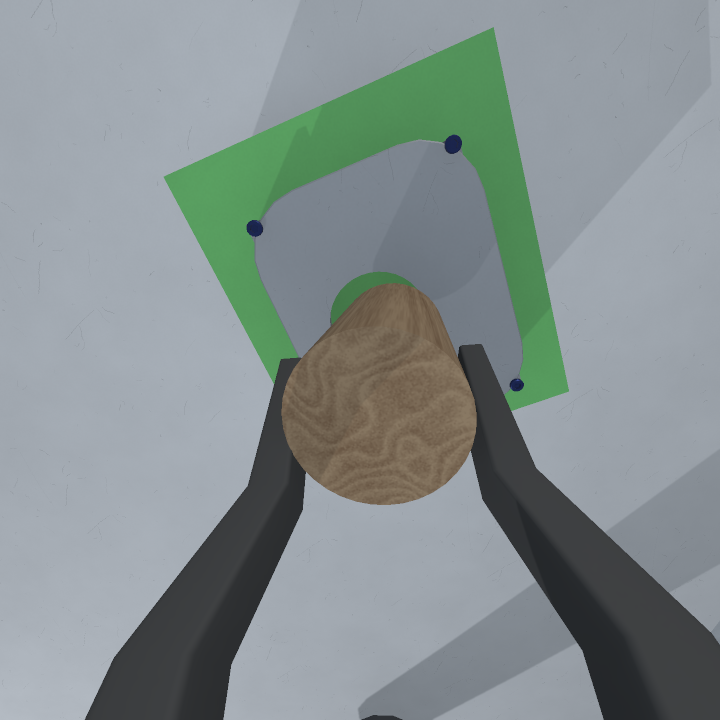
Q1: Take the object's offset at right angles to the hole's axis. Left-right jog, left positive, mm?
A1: 3.0 mm
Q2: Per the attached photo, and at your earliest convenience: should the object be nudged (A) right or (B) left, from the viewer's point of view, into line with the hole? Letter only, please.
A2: B
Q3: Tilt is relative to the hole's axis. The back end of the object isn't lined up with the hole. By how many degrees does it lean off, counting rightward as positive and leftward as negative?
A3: -7°
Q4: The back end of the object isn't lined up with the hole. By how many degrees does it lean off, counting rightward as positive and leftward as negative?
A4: -7°
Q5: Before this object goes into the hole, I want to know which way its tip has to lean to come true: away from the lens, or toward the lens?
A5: Toward the lens
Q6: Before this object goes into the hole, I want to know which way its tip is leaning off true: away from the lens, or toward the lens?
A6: Away from the lens
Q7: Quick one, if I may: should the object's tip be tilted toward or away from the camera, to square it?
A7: Toward
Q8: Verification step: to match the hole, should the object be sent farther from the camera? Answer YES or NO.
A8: NO
